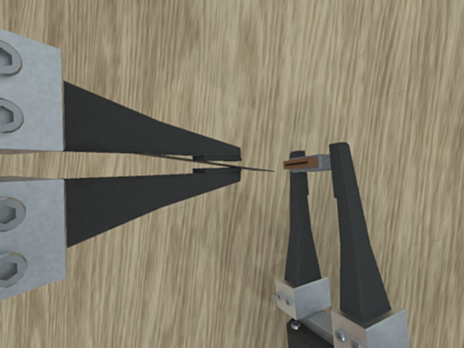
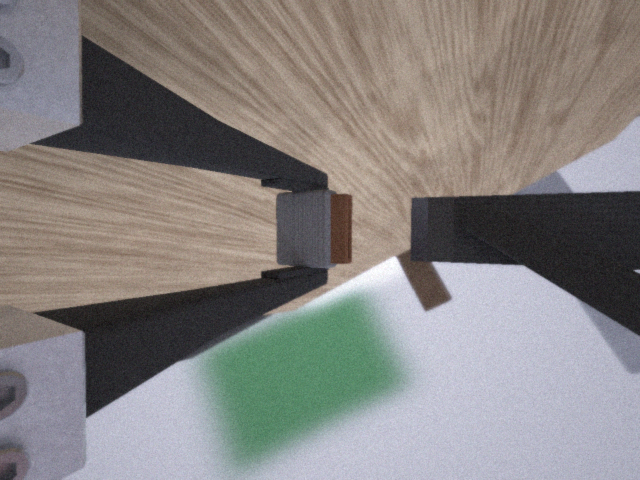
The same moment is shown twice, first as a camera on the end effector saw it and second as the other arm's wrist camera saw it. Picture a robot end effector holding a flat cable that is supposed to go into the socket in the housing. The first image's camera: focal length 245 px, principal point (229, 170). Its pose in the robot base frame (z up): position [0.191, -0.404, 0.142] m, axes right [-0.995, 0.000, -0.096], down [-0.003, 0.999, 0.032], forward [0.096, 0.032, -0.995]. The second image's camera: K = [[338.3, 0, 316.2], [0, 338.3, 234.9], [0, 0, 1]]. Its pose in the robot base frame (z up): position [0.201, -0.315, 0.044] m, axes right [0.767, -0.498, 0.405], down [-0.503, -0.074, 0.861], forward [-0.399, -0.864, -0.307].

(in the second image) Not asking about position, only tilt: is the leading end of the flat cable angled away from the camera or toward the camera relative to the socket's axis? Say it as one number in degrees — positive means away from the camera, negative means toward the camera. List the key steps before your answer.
If it were straight, the flat cable would be seen about 76° from end-on
It's seen about 83° from end-on
Its rear end leans 83 - 76 = 7° away from the camera, so its leading end points toward the camera
Final answer: -7
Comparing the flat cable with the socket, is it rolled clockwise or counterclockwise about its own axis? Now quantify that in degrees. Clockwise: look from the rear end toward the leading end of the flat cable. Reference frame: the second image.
clockwise, 5°
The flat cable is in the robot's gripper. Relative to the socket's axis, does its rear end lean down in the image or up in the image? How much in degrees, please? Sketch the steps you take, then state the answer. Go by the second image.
Leading end at (410, 229)
30 mm back along its center line: (553, 229)
If it were straight, that would be at (556, 229)
The difference has a component of 0.4 px down in the image
At about 4.71 px/mm, that's 0.4 / 4.71 = 0.1 mm
Its rear end leans asin(0.1 / 30) = 0° that way
Final answer: 0°
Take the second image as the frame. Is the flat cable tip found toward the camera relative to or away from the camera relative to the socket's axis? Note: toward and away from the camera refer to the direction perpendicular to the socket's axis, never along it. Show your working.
The second image: leading end at (410, 229), socket at (349, 228)
The first image: leading end at (264, 170), socket at (295, 163)
Let g be the gap along the axis, d the offset away from the second image's camera, and s the offset downward in the second image
s ≈ 0.1 mm
In the second image it looks 15.4 mm out along the axis: 0.91 g + 0.41 d = 15.4
In the first image it looks 3.3 mm across the axis (down is positive): -1.0 d - 0.08 s = 3.3
Solving: g = 18.4 mm, d = -3.3 mm
Final answer: toward
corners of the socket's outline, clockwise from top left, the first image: (284, 163), (307, 160), (307, 163), (284, 166)
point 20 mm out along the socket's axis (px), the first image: (261, 163)
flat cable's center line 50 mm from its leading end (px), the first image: (153, 155)
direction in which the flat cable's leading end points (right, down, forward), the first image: [0.90, 0.12, 0.42]
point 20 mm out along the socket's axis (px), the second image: (420, 229)
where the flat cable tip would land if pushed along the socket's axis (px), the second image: (344, 229)
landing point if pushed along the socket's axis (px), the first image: (295, 170)
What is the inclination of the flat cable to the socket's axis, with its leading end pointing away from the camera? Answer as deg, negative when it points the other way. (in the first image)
0
